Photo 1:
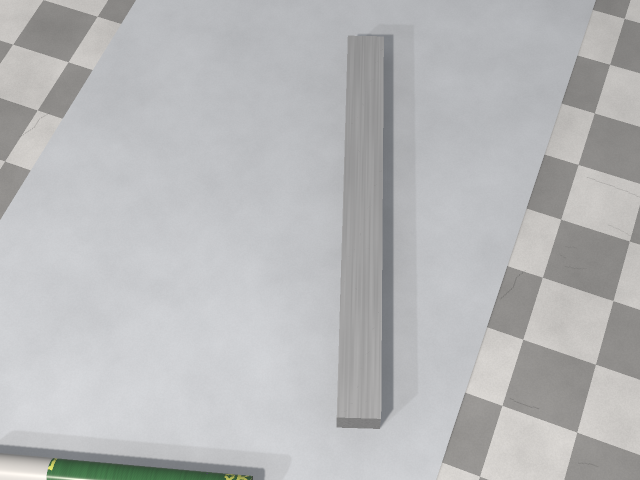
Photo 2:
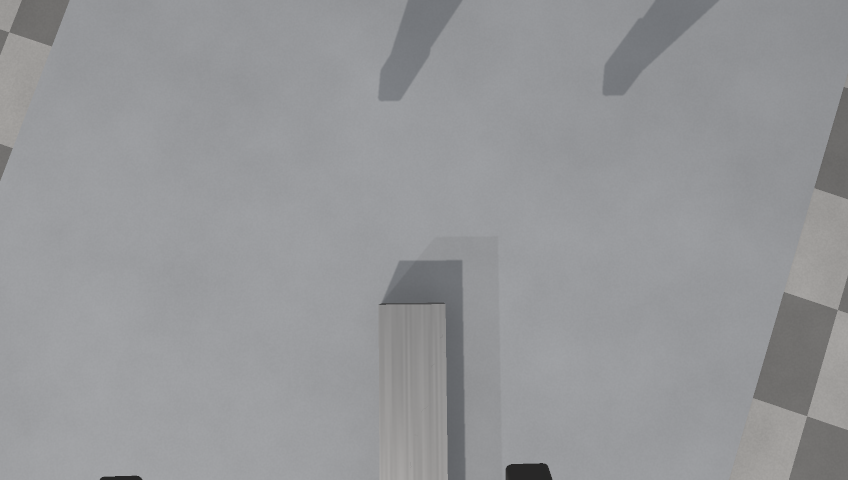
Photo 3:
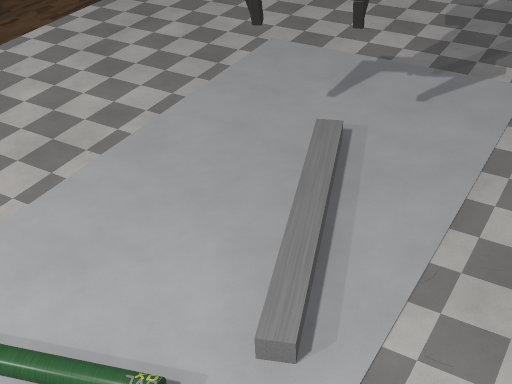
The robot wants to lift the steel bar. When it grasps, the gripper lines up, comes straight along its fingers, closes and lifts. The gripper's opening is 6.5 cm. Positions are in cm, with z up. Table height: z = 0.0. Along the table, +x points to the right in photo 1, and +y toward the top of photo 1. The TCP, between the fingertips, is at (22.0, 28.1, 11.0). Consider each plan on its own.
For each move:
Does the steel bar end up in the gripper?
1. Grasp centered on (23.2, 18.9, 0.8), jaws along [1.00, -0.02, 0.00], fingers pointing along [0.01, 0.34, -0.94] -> Yes
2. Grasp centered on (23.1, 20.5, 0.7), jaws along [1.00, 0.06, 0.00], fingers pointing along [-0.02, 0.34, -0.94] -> Yes
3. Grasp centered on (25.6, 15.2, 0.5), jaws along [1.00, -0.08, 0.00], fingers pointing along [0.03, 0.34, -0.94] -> No
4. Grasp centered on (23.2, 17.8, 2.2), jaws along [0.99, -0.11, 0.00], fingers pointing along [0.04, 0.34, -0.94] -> No
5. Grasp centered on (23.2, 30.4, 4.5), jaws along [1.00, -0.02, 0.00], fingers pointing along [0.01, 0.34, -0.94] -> No
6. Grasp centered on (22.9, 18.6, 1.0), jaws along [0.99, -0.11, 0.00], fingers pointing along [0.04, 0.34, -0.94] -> Yes
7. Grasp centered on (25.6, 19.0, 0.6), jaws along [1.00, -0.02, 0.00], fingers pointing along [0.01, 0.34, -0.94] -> No
